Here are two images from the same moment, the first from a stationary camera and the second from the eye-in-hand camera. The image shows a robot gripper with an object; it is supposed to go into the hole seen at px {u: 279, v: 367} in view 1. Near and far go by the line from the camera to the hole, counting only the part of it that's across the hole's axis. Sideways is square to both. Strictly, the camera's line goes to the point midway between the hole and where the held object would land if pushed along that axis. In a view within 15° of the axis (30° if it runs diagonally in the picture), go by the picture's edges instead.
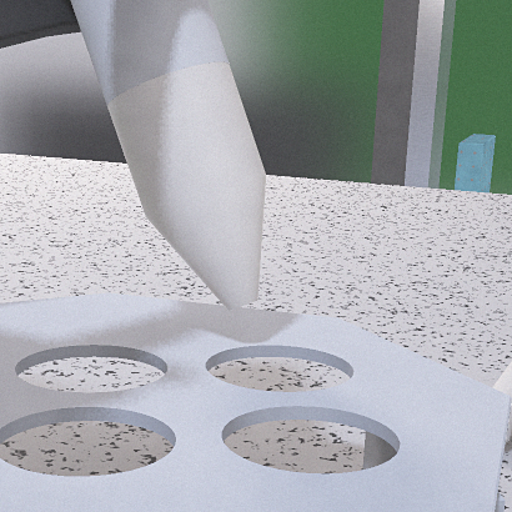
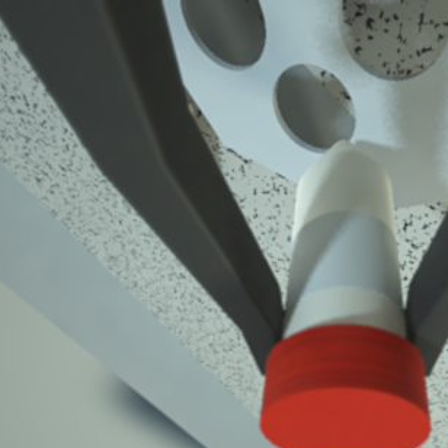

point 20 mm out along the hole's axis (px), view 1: [284, 273]
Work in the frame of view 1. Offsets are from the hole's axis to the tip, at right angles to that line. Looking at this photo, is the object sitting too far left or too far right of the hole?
It's sitting too far left.
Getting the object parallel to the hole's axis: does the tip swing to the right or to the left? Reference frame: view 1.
left
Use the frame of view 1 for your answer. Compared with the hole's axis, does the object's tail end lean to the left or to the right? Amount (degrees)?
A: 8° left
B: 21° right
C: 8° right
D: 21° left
D
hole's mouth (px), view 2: [313, 112]
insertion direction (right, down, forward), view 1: [-0.03, 0.95, 0.31]
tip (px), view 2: [343, 150]
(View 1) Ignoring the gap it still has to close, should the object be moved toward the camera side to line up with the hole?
Yes
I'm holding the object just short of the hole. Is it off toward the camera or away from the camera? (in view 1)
It's off away from the camera.
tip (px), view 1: [243, 305]
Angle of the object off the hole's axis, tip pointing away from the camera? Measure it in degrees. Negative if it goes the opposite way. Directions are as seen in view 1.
-13
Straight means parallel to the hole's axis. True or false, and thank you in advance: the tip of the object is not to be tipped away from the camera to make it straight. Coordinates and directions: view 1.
False
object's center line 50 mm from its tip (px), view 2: [343, 256]
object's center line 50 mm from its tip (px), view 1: [167, 83]
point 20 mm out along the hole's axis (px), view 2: [285, 148]
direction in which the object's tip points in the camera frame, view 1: [0.32, 0.94, 0.09]
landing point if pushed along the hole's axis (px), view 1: [241, 346]
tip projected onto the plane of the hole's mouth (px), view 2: [355, 132]
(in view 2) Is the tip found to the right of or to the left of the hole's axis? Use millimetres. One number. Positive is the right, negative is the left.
15
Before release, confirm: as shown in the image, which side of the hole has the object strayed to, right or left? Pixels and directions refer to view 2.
Right
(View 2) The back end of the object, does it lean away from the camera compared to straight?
No
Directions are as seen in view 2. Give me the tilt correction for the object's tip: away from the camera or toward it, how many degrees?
Toward the camera, 18°
